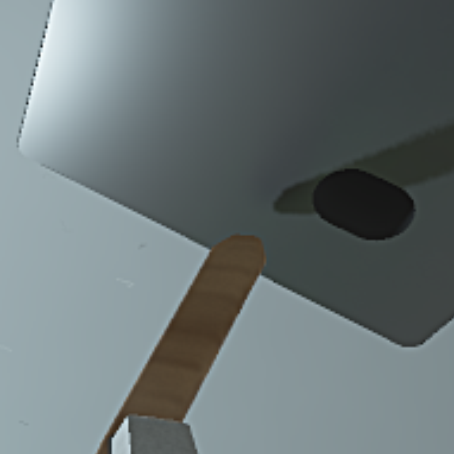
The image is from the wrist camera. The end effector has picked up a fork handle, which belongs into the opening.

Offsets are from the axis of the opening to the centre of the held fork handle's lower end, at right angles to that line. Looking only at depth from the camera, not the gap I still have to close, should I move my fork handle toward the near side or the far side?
Toward the near side.
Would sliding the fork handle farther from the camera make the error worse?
Yes
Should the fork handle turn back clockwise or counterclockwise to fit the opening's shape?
clockwise
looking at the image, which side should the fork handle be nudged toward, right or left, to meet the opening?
right
